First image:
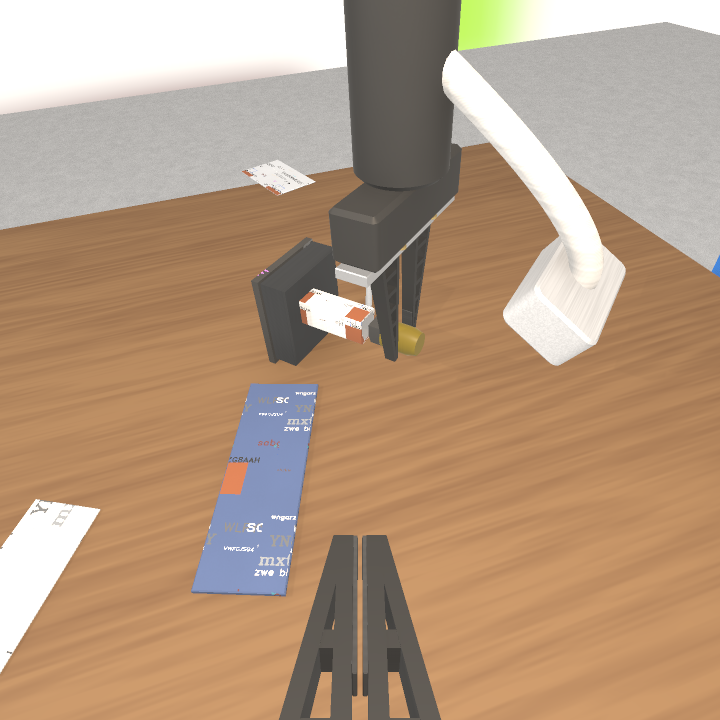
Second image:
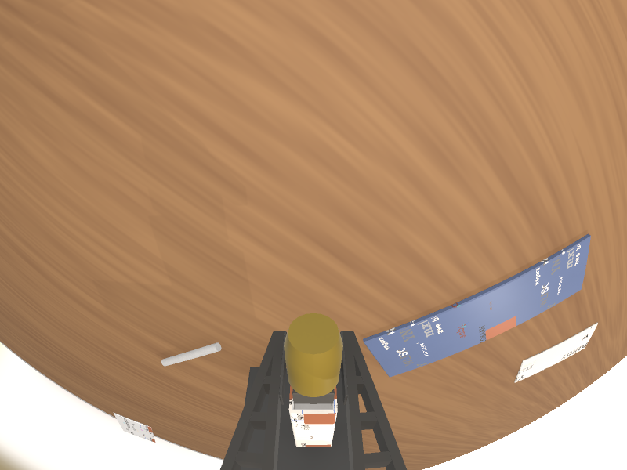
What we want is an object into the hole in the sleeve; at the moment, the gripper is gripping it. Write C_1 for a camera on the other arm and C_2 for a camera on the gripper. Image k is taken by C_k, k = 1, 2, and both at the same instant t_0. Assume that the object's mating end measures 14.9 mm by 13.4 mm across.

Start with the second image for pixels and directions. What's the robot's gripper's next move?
It's lined up and straight, so guide it straight in.

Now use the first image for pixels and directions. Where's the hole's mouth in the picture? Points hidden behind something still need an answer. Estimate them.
(367,326)

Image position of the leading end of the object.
(373,328)

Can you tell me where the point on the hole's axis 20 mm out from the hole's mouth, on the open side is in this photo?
(396,336)

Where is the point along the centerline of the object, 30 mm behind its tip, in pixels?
(416,343)

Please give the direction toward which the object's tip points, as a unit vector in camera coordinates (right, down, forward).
[-0.85, -0.33, 0.41]

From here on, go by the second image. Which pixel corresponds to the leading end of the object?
(313,385)

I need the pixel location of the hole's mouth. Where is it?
(313,391)

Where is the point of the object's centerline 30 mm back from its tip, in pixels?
(313,336)

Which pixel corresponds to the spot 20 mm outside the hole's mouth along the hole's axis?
(312,363)

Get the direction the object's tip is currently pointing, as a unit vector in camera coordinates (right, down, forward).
[0.00, 0.84, 0.55]

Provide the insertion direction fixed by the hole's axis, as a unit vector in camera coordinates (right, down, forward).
[0.00, 0.84, 0.55]

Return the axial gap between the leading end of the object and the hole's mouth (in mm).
4.3 mm

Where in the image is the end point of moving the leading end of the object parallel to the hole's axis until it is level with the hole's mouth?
(313,391)

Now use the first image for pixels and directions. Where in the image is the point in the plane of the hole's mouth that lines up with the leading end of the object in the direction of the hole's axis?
(367,326)
